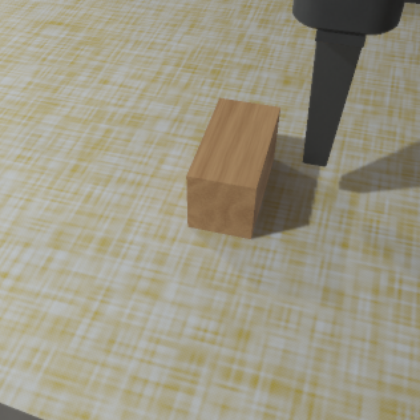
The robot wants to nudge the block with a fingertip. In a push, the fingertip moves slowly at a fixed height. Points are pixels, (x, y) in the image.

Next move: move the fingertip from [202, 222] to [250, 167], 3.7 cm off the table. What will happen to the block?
It slides, and turns counterclockwise by about 10° (seen from above).
